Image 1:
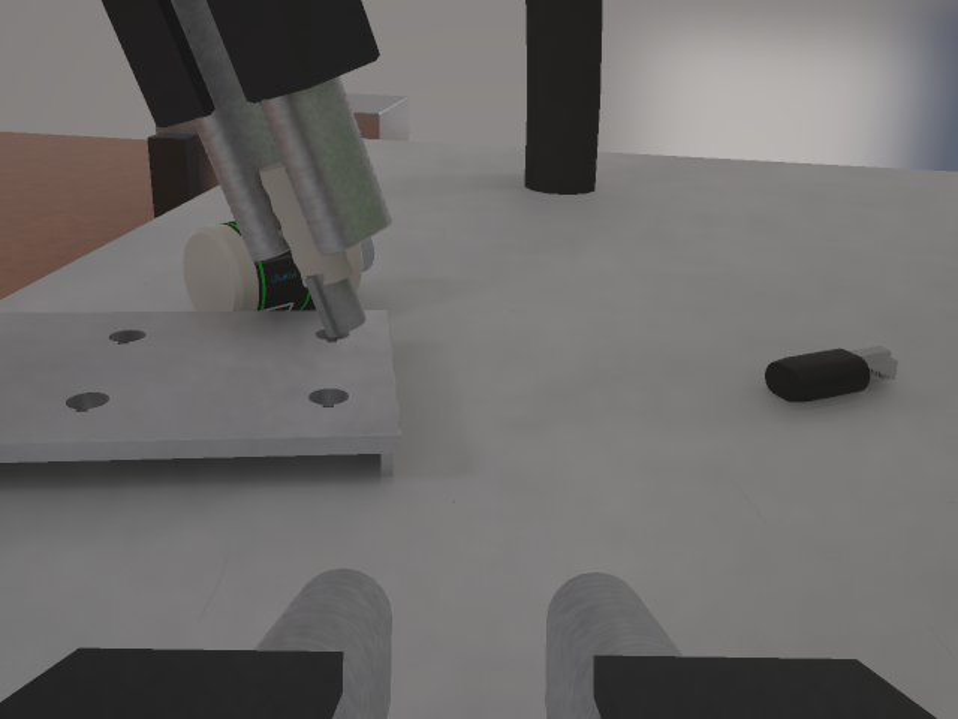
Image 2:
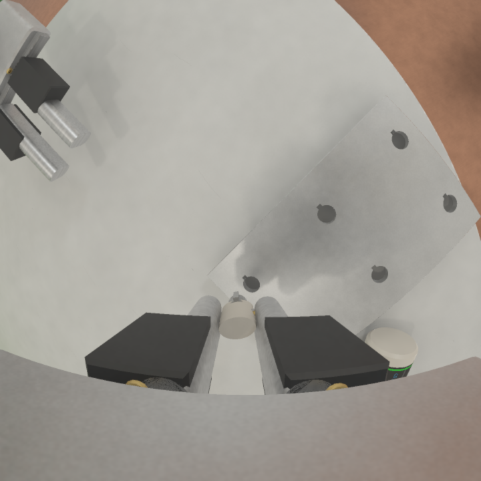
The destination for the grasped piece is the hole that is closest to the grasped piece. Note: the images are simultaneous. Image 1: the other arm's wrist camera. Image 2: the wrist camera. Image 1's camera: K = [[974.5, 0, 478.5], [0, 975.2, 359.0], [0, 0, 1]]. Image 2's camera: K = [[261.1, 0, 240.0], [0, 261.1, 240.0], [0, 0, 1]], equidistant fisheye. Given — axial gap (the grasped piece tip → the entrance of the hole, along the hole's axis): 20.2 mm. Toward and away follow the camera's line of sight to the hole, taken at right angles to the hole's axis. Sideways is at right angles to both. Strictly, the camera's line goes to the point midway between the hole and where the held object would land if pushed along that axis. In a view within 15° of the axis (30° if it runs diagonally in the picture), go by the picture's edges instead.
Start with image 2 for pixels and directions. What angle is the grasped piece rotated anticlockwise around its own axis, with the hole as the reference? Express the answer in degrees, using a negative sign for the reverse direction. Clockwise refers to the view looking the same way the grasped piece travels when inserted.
-36.6
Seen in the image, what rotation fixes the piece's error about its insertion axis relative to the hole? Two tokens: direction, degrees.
anticlockwise 36.6
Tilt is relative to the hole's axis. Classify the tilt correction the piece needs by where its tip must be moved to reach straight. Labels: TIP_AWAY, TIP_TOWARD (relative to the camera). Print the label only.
TIP_TOWARD
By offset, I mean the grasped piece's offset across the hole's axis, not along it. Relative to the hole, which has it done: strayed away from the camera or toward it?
away
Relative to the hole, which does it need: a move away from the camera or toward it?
toward
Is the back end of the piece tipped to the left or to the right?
right
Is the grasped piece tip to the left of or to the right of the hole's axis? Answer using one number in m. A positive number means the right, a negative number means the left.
-0.001
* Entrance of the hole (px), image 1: [328, 396]
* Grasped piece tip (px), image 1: [347, 326]
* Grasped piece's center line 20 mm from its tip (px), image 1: [320, 256]
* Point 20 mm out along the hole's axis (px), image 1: [327, 327]
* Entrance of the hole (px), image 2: [251, 284]
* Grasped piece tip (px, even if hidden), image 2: [237, 303]
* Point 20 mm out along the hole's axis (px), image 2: [243, 297]
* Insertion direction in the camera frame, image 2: [0.26, -0.20, 0.95]
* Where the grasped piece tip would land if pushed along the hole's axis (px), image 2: [246, 290]
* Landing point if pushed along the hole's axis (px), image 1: [348, 395]
